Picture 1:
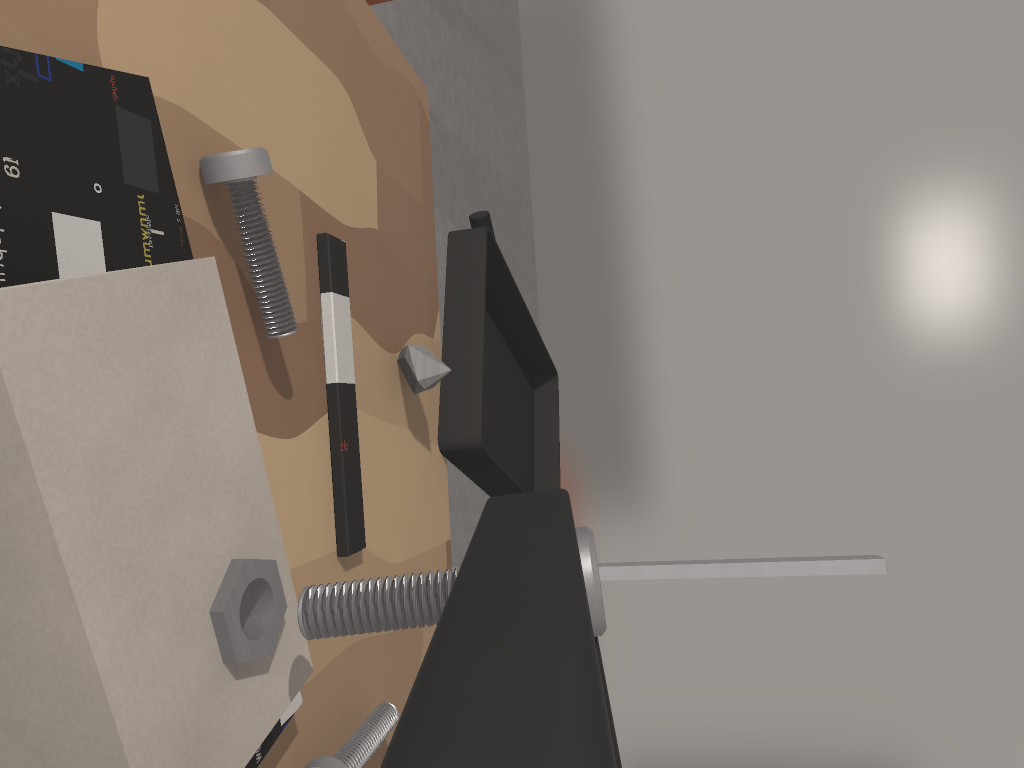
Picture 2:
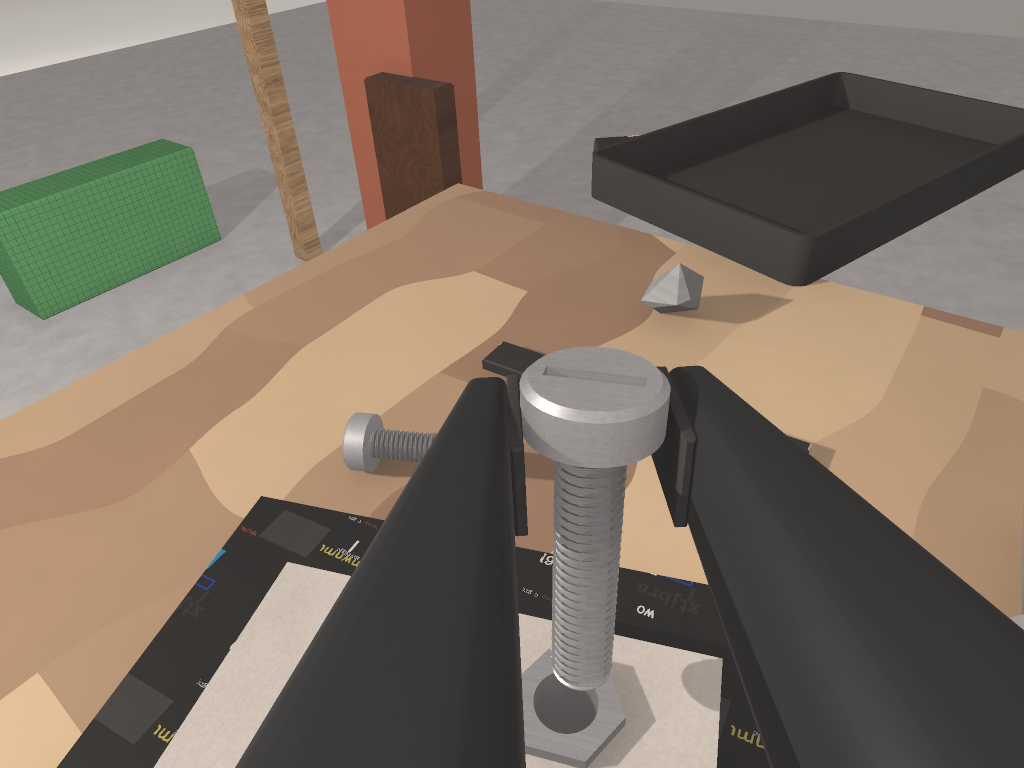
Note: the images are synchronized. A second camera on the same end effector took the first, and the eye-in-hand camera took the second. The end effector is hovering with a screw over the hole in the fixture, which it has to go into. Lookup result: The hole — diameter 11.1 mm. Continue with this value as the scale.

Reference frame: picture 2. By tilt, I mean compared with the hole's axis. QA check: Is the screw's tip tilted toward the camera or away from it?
The tip is tilted 8.4° toward the camera.
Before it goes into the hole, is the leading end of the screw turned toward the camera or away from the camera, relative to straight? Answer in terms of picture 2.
toward
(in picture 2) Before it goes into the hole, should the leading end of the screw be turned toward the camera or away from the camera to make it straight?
away
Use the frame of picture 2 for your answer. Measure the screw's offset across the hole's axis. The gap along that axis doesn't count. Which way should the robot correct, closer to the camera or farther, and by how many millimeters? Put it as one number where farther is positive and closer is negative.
-1.4 mm
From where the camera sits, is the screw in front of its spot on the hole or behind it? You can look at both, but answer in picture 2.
behind
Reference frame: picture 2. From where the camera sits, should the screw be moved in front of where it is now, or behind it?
in front
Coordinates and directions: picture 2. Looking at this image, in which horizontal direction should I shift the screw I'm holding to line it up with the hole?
To the left.
